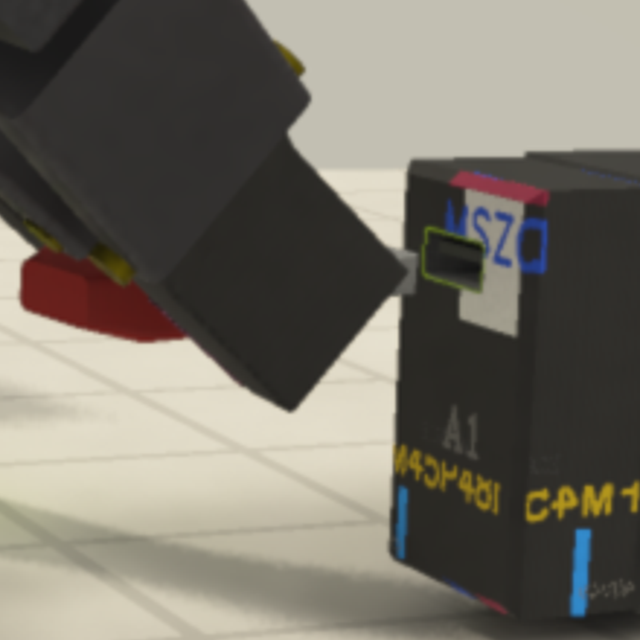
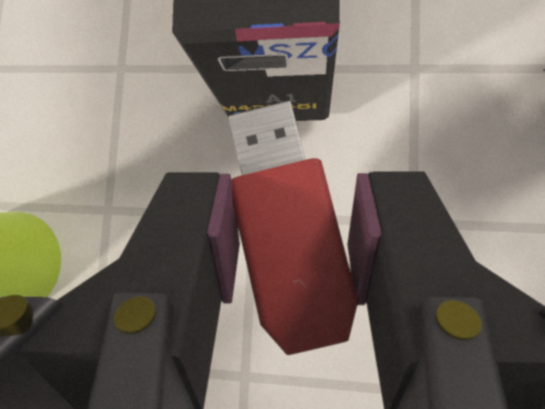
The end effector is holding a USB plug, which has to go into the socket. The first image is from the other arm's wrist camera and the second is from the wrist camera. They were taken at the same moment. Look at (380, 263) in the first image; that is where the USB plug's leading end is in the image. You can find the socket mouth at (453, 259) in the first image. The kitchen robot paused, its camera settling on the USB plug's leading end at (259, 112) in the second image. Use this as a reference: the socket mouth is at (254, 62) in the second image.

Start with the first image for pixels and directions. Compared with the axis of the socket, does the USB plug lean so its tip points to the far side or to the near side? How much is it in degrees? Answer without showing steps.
14° to the far side

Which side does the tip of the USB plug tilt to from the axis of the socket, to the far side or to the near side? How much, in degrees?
14° to the far side

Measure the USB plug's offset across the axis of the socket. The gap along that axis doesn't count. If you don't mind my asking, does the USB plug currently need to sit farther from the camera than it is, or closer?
farther

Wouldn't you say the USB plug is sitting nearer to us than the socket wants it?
Yes

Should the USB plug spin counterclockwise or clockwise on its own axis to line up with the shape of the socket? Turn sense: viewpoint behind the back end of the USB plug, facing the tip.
Counterclockwise

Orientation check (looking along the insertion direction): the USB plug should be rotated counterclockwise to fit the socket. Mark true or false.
True

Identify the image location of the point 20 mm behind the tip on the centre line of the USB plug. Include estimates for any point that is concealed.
(239, 276)

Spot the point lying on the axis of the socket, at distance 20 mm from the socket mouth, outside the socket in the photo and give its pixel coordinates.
(292, 265)

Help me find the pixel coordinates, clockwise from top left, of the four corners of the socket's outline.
(426, 228), (484, 244), (481, 291), (424, 274)

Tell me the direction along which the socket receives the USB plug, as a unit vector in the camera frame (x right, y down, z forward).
[0.89, -0.08, 0.45]

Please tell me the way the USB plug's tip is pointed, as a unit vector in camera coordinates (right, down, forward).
[0.75, -0.13, 0.64]

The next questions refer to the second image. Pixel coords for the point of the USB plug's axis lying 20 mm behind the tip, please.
(284, 213)

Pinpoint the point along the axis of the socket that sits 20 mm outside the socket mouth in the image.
(252, 163)

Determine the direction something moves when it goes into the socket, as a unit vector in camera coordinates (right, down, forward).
[0.01, -0.99, 0.11]

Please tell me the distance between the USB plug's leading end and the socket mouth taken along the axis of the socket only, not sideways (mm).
10.0

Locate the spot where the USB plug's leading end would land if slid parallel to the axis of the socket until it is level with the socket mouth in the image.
(260, 62)

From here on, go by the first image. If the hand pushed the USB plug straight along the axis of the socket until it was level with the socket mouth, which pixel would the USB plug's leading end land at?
(459, 260)
